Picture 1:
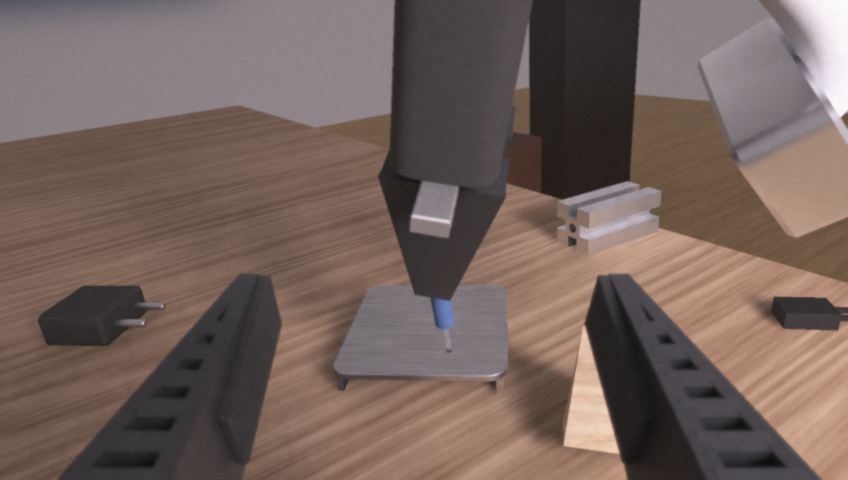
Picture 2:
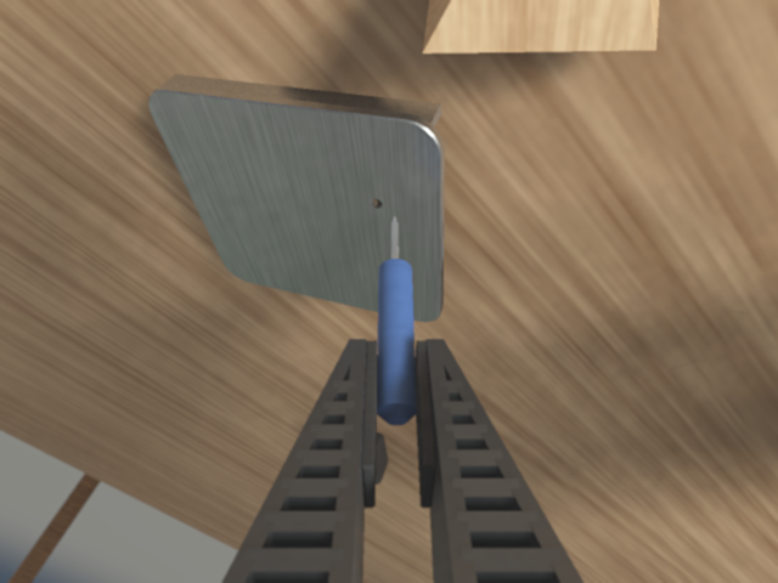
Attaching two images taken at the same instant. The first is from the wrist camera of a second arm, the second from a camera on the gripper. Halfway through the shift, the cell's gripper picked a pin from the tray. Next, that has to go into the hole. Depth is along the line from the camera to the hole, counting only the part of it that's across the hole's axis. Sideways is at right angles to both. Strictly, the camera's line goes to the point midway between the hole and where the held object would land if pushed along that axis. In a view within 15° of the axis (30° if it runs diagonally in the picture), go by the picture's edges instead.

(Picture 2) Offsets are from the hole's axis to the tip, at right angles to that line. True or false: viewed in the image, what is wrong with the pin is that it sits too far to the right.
True
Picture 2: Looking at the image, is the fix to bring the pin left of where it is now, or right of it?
The fix is to bring it left.
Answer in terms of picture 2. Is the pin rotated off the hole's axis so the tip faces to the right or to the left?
left
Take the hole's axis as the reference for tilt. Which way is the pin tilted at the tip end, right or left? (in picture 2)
Left
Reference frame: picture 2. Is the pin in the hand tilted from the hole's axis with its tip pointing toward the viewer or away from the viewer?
away
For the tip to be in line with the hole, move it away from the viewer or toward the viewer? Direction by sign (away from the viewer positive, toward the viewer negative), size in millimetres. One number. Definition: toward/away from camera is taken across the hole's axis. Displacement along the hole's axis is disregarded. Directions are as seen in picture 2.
4.4
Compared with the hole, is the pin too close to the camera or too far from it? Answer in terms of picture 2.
Too close
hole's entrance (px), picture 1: (448, 350)
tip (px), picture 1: (449, 349)
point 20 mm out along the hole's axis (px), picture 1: (445, 313)
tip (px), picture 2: (394, 216)
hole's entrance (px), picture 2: (376, 203)
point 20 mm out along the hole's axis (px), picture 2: (350, 253)
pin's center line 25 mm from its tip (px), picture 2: (395, 289)
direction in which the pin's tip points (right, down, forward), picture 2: [0.00, -0.80, 0.60]
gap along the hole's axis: 5.5 mm
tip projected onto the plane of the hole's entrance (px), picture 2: (401, 203)
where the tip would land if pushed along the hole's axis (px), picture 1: (450, 360)
